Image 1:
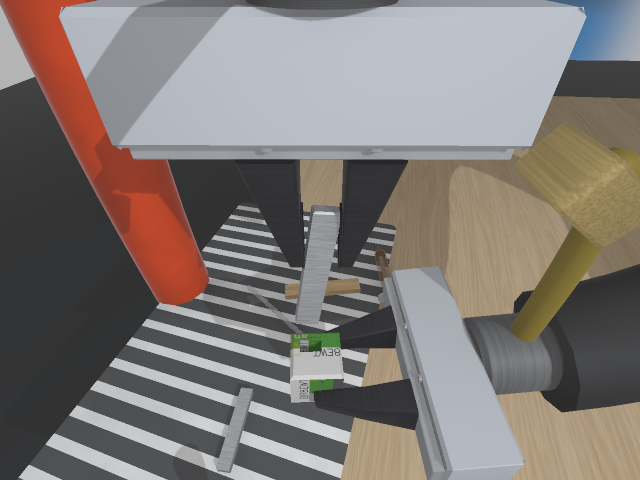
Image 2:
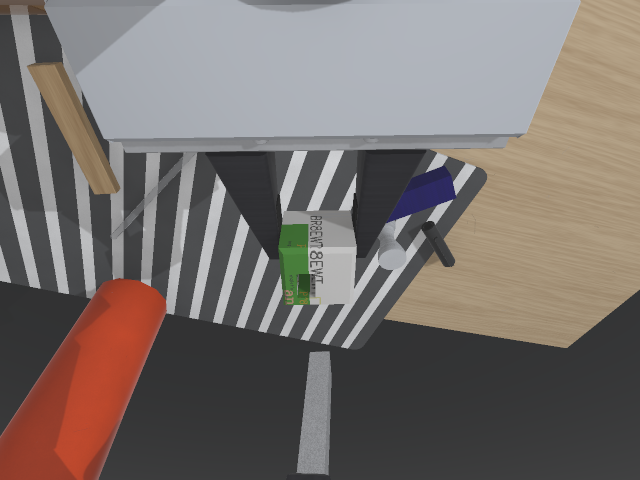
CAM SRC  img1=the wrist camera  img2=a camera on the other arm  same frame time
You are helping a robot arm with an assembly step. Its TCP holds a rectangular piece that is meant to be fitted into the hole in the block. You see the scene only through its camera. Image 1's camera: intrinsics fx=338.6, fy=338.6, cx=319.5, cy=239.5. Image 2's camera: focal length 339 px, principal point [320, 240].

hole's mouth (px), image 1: [310, 346]
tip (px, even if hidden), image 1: [306, 320]
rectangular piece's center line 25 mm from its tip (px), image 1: [312, 285]
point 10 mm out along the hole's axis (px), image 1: [311, 336]
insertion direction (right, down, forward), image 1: [-0.04, 0.75, 0.66]
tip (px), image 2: [321, 362]
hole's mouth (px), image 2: [306, 286]
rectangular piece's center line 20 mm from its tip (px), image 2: [317, 419]
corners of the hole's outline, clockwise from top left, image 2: [296, 274], [315, 273], [315, 297], [297, 297]
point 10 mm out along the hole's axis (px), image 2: [305, 303]
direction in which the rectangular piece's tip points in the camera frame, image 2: [0.06, -0.47, 0.88]
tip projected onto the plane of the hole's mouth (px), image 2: [319, 291]
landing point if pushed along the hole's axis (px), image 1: [305, 354]
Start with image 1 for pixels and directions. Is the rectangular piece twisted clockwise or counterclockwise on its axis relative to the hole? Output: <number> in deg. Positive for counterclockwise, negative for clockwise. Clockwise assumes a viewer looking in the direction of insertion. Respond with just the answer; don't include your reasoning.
4
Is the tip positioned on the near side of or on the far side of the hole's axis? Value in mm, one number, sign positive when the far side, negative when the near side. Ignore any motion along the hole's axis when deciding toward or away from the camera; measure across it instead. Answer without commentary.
-6
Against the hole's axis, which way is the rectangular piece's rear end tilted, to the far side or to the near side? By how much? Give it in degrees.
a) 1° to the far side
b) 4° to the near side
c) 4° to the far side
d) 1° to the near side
c
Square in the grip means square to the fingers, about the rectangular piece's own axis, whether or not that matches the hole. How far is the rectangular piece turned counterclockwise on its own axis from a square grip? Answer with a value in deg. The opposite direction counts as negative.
7
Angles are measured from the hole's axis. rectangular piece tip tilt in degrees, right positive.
-6
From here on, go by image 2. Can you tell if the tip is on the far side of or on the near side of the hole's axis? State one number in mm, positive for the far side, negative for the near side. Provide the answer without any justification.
3
